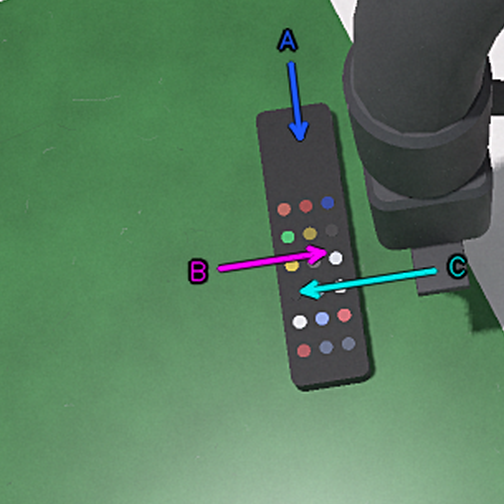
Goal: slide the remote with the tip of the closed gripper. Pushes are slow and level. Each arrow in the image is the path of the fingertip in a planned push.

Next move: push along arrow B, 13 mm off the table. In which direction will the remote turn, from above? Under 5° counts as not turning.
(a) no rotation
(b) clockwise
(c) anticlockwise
c
